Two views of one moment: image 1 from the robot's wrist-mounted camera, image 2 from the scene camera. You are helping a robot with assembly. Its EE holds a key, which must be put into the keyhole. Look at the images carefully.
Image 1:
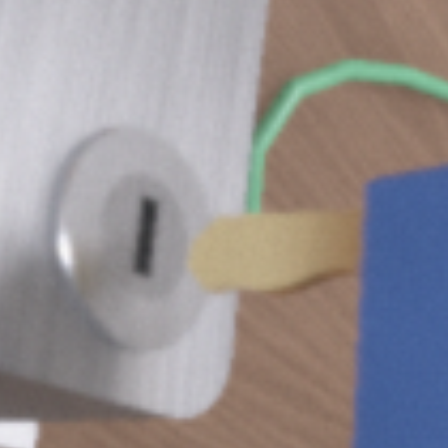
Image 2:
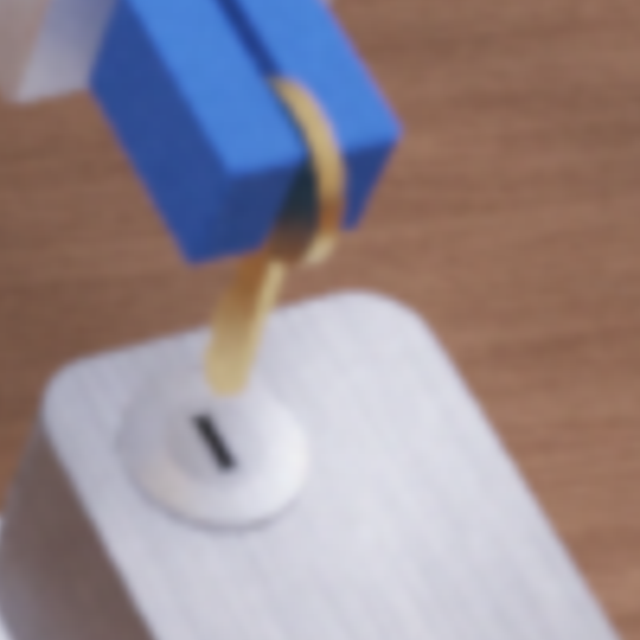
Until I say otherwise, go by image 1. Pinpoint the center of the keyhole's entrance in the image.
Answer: (145, 236)

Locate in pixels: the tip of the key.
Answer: (196, 257)

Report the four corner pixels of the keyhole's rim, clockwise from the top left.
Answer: (142, 193), (159, 201), (149, 279), (132, 272)

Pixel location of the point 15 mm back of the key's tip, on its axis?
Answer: (304, 256)

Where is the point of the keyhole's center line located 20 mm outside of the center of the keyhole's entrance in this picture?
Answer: (282, 211)

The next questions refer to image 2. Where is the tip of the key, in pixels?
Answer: (218, 387)

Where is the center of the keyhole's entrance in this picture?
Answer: (215, 443)

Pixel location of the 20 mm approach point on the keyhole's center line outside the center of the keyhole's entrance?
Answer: (254, 356)

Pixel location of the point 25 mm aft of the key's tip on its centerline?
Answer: (256, 258)

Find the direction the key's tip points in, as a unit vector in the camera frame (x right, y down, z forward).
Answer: [-0.19, 0.70, 0.69]

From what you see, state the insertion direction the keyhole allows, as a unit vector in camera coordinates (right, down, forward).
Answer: [-0.25, 0.62, 0.75]

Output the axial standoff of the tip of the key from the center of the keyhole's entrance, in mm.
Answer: 8.2

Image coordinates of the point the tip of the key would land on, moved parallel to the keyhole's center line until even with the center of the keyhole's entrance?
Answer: (202, 422)

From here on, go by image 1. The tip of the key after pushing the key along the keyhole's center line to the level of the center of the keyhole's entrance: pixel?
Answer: (143, 266)

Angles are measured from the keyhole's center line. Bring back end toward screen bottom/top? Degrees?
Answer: Toward screen top, 6°

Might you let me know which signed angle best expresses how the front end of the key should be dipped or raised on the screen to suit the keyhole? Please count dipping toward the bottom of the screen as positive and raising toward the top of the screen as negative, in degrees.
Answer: +6°

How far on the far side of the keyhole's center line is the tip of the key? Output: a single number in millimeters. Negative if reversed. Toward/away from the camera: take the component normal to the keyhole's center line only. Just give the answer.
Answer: -1.3

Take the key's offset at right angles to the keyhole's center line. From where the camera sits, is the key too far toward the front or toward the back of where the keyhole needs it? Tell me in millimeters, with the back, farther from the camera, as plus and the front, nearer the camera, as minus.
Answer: -1.3 mm

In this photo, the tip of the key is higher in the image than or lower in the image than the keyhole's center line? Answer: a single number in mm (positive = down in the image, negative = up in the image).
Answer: 3.4

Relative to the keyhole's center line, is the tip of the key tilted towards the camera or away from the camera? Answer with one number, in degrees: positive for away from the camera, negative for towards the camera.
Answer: 2

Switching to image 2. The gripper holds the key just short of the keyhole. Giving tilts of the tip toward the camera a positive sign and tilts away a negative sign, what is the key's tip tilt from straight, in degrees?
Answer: +4°
